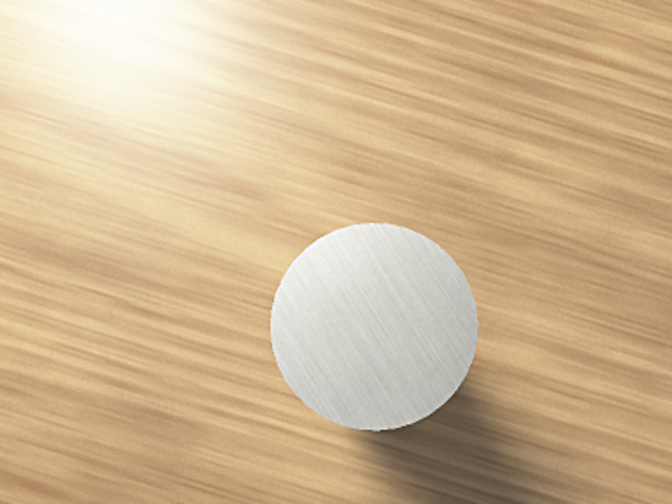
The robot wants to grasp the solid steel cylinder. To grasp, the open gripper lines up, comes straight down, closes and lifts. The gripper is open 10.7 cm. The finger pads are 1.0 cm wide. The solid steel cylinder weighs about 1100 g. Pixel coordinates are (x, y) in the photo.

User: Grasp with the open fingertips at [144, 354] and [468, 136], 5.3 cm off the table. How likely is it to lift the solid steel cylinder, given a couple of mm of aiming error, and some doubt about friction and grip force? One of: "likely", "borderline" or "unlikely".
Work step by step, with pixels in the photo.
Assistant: Way in: clear.
Between the pads: nothing. They close 0.4 cm to the side of it.
Answer: unlikely
